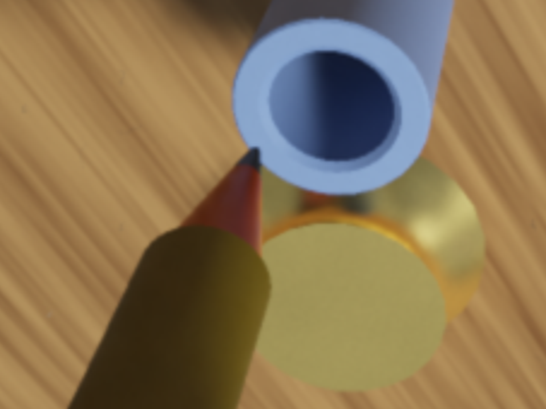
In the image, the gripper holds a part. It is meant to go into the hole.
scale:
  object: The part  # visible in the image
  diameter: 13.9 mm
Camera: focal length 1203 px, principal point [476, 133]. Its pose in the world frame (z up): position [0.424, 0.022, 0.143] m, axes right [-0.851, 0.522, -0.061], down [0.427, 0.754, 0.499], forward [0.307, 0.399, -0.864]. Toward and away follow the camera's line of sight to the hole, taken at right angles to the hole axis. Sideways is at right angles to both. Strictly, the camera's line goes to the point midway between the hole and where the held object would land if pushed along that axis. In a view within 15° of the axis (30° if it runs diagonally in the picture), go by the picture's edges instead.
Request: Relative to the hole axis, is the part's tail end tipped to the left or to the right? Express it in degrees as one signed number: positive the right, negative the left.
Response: 1
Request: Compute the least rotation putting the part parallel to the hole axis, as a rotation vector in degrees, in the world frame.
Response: [-1, 3, 0]
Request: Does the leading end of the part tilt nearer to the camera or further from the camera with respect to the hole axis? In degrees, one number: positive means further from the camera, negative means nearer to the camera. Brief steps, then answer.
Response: Leading end at [255, 151]
30 mm back along its center line: [201, 290]
If it were straight, that would be at [190, 300]
The difference has a component of 12.4 px nearer to the camera
At about 7.54 px/mm, that's 12.4 / 7.54 = 1.6 mm
Its tail end leans asin(1.6 / 30) = 3° that way, so its leading end points further from the camera
=> 3
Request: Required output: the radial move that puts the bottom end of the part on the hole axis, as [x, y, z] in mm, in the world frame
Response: [-6.0, 4.4, 0.0]
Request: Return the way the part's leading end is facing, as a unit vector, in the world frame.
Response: [0.06, 0.02, -1.00]
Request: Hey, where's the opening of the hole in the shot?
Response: [330, 111]
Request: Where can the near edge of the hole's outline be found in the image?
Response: [351, 59]
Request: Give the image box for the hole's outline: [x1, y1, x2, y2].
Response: [266, 54, 393, 165]
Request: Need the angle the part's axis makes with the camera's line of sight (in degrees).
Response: 31
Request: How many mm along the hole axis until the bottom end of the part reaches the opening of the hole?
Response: 11.7 mm
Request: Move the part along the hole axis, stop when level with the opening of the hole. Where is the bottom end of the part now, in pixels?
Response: [274, 106]
